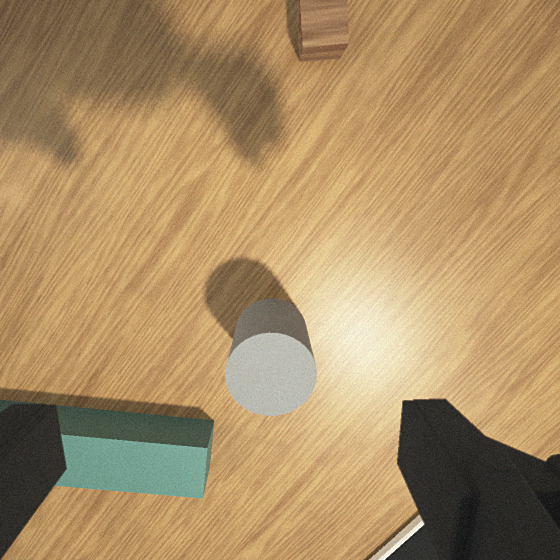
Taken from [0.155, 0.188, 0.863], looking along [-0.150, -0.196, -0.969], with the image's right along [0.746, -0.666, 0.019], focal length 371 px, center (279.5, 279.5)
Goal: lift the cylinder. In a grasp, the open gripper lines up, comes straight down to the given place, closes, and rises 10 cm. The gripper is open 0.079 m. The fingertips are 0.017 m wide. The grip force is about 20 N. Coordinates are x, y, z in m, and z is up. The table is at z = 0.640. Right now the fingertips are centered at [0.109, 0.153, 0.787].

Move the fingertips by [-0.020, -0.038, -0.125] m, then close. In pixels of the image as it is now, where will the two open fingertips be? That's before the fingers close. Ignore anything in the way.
[207, 359] and [341, 358]

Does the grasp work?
Yes.

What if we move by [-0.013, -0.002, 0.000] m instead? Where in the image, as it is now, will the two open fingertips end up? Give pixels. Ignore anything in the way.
[33, 474] and [360, 469]
